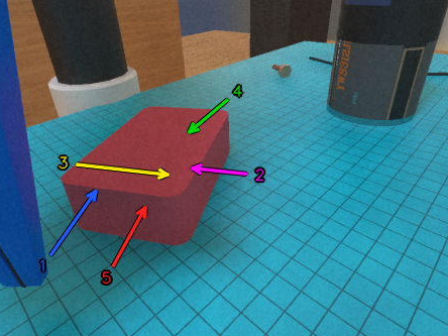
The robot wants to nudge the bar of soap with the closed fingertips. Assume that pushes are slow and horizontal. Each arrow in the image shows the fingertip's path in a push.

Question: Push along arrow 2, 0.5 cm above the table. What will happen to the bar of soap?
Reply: It slides, and turns counterclockwise by about 15° (seen from above).
